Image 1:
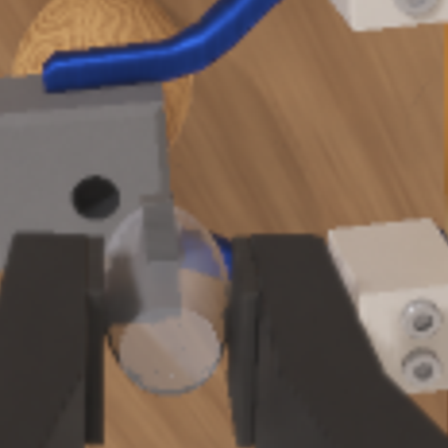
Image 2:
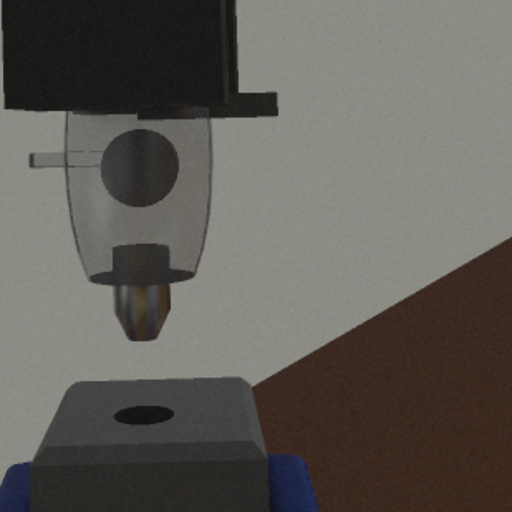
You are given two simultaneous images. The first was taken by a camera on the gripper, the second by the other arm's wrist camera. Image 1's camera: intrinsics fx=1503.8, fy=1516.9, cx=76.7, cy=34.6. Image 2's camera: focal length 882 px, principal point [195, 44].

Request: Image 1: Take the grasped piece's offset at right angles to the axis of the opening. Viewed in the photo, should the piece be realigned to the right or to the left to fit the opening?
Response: Left
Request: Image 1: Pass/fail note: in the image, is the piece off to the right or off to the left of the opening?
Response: Off to the right
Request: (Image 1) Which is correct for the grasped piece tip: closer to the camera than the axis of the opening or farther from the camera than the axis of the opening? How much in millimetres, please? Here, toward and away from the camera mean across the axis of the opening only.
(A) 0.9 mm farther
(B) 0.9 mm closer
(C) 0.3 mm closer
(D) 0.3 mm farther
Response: B
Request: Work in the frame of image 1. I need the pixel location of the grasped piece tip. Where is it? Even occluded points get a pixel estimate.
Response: [158, 222]
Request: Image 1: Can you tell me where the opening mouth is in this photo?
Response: [95, 198]
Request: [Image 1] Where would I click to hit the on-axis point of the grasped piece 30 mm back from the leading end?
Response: [168, 340]
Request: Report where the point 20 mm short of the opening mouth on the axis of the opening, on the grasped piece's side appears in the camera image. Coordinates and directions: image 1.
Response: [95, 266]
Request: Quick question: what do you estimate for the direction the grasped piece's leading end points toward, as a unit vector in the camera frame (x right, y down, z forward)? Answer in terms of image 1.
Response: [0.01, -0.32, 0.95]
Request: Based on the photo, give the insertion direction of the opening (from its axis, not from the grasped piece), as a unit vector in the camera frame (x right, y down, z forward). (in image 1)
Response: [0.01, -0.32, 0.95]
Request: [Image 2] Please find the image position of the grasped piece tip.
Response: [142, 338]
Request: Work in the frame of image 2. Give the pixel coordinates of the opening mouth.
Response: [143, 415]
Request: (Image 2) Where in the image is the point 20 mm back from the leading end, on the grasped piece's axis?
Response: [138, 144]
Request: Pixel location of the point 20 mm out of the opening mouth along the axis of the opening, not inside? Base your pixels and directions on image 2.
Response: [140, 233]
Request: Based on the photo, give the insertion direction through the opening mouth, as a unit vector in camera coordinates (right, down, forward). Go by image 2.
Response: [0.03, 0.99, -0.10]
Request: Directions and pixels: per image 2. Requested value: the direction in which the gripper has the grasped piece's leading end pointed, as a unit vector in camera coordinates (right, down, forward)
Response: [0.03, 0.99, -0.10]
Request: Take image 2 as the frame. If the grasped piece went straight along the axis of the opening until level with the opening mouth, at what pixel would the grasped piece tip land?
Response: [144, 441]
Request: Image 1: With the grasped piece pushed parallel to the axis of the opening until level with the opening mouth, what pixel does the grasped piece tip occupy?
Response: [155, 189]
